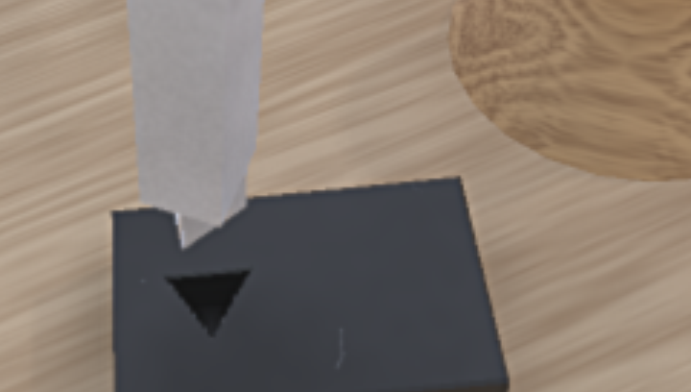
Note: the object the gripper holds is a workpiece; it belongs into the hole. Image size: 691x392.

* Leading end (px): (199, 214)
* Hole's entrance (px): (209, 293)
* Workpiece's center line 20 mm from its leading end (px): (199, 122)
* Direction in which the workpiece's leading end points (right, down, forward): [0.00, 0.63, 0.78]
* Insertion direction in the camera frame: [0.09, 0.63, 0.77]
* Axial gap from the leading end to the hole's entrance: 18 mm
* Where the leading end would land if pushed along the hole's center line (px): (210, 283)

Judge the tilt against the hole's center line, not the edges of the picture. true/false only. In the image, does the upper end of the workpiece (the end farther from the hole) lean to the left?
false

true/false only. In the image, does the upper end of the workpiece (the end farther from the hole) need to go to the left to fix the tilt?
true

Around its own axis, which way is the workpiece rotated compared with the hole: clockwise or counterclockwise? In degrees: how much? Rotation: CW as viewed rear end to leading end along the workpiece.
23° clockwise

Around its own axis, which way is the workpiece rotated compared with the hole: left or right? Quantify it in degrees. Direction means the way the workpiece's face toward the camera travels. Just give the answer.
23° left

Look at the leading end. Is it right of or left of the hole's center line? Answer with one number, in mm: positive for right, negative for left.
0

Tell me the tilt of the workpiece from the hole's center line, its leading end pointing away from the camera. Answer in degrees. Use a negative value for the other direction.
1

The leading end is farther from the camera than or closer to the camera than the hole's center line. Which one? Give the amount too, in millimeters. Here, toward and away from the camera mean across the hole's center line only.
2 mm farther

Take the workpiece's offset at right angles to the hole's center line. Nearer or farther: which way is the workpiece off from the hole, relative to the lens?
Farther
